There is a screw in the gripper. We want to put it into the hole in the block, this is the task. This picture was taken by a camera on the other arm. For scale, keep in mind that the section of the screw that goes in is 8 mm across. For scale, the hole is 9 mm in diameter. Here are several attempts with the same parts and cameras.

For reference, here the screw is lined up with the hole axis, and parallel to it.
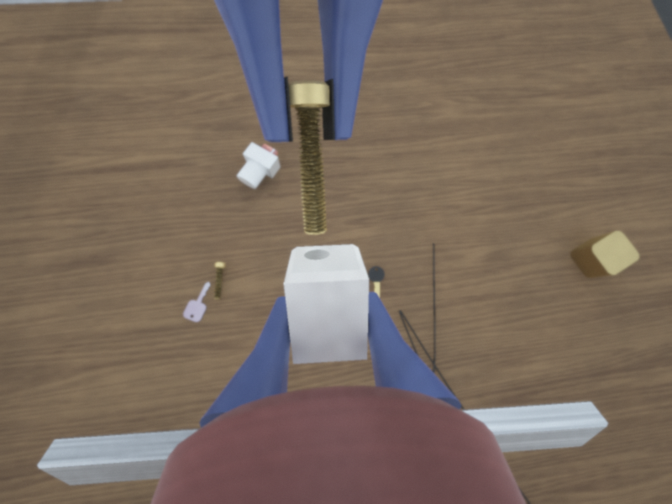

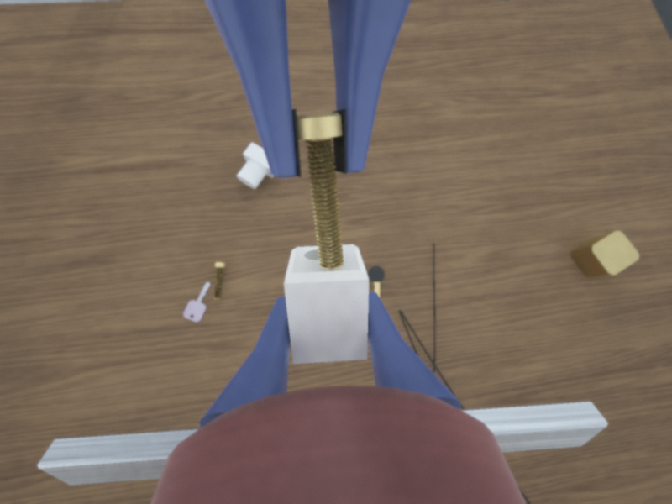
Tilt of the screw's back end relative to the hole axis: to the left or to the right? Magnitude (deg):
3° left
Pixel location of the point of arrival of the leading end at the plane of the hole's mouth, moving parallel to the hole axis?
x=332, y=265

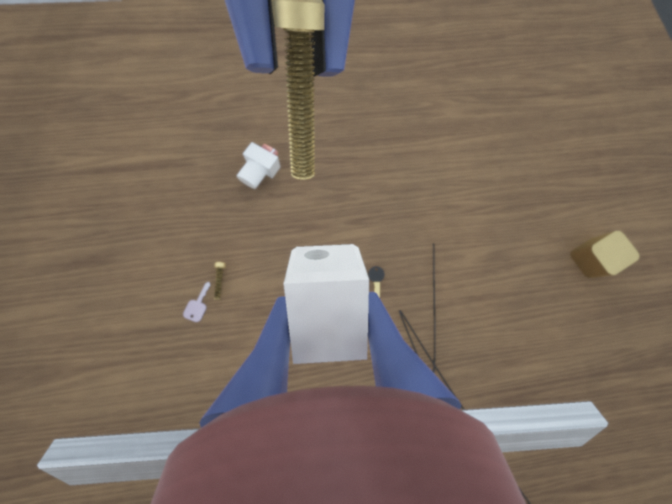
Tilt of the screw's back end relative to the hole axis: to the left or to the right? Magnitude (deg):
3° right
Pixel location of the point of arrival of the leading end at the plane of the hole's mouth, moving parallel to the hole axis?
x=308, y=249

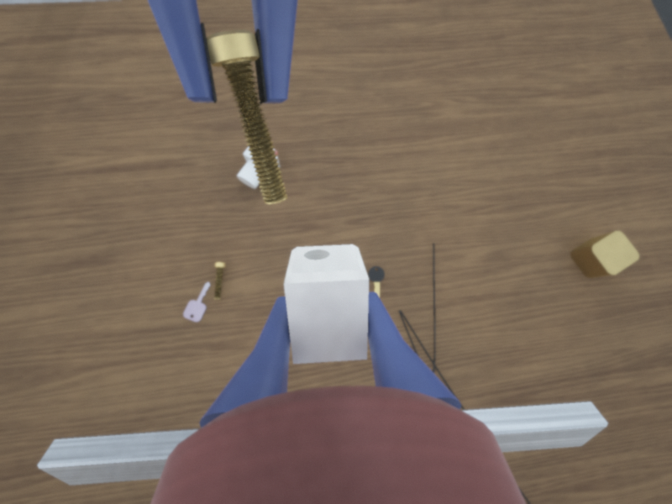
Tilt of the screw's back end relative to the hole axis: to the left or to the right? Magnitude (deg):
9° left
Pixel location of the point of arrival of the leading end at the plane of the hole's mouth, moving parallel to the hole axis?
x=282, y=254

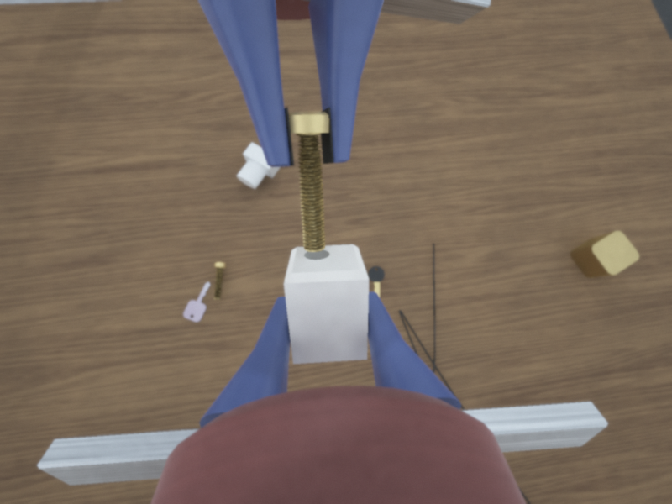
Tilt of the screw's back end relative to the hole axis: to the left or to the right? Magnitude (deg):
1° right
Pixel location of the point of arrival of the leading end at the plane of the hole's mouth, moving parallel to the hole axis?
x=314, y=252
